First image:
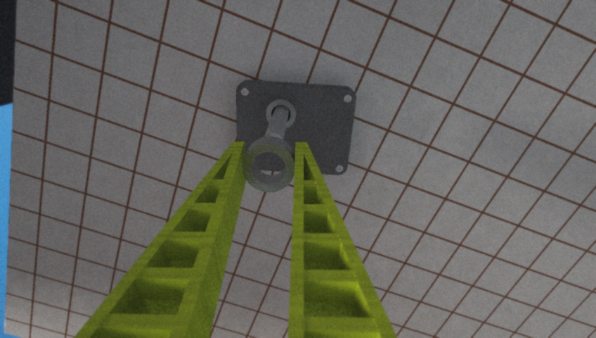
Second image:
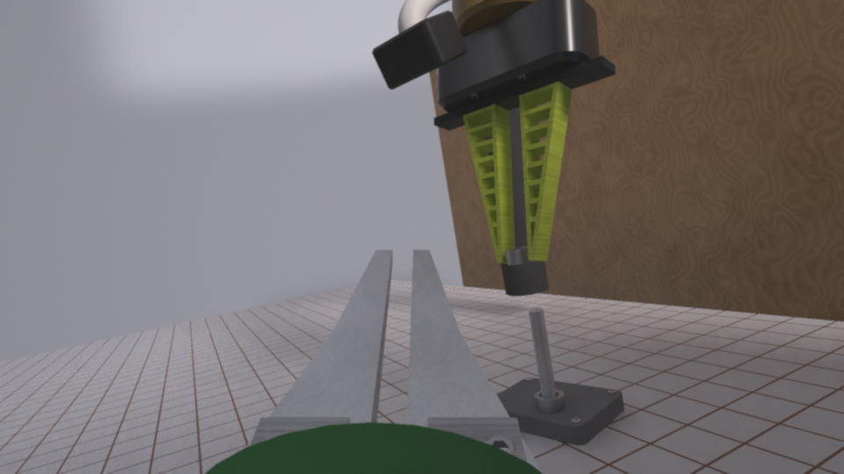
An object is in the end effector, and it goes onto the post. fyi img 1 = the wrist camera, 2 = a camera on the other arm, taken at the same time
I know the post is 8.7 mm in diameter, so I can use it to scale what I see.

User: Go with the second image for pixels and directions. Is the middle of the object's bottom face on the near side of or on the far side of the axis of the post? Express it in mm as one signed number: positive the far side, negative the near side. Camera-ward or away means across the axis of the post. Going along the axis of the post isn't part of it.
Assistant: -1.6

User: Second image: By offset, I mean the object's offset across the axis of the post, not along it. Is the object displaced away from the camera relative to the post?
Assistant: No

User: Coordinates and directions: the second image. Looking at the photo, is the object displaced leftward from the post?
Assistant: Yes

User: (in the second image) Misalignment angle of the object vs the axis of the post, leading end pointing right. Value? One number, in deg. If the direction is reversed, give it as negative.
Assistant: +1

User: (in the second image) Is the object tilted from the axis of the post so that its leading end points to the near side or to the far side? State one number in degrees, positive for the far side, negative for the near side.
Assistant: +1
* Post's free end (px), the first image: (272, 142)
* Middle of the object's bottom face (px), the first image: (270, 160)
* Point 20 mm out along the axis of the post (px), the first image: (267, 159)
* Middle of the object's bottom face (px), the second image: (522, 262)
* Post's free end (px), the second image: (535, 308)
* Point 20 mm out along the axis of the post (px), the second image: (530, 275)
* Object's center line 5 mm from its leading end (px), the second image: (520, 253)
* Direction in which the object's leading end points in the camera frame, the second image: [0.18, 0.98, 0.04]
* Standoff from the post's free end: 28.7 mm
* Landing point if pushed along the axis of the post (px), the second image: (529, 309)
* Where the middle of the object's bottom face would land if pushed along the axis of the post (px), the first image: (277, 135)

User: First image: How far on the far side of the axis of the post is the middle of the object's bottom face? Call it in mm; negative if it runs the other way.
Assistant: -3.6

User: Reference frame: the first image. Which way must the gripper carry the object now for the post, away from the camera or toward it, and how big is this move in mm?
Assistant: Away from the camera, 3.6 mm.

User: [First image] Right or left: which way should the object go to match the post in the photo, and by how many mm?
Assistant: Left, 1.1 mm

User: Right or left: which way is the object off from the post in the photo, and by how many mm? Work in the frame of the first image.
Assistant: Right, 1.1 mm
